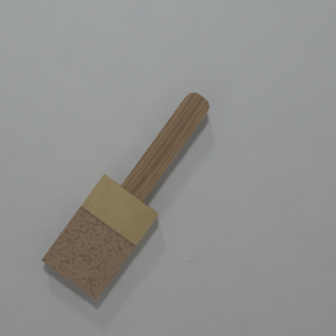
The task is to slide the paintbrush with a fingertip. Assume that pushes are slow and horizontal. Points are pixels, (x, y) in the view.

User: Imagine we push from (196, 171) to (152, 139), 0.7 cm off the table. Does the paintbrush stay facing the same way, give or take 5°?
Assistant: No
